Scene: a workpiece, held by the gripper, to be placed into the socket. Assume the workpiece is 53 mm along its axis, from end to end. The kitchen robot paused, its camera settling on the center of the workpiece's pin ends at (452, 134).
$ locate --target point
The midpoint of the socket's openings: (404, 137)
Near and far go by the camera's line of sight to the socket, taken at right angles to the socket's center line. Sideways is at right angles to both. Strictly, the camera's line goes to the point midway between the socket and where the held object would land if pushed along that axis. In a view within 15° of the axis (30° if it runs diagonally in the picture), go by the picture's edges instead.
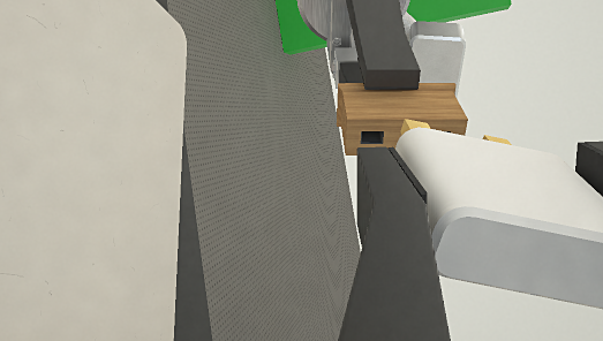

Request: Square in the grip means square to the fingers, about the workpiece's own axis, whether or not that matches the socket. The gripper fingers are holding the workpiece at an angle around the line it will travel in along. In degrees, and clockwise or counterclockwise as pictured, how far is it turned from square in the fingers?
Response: 13.3 degrees, clockwise
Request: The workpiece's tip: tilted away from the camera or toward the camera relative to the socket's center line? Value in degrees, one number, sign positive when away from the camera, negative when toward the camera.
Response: 8.2
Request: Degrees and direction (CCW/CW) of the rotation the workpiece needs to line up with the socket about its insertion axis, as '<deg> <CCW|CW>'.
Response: 12.8 CCW
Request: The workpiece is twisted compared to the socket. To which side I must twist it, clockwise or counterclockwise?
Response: Counterclockwise
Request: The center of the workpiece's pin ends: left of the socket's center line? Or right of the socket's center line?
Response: Right
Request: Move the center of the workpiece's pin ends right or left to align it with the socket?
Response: Left
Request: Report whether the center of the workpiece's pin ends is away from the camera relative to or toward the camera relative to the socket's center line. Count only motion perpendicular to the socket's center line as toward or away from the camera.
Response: Toward
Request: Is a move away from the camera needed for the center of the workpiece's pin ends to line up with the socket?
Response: Yes
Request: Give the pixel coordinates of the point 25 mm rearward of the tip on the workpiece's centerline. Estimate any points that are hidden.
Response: (487, 182)
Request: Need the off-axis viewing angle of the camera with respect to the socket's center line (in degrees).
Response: 36.7
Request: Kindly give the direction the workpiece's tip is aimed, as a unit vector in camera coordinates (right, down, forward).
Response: [0.06, -0.32, 0.94]
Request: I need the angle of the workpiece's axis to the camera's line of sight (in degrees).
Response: 30.4
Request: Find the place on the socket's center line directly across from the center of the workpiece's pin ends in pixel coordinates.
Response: (423, 193)
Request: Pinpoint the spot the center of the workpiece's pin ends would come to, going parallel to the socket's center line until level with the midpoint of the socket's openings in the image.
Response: (428, 84)
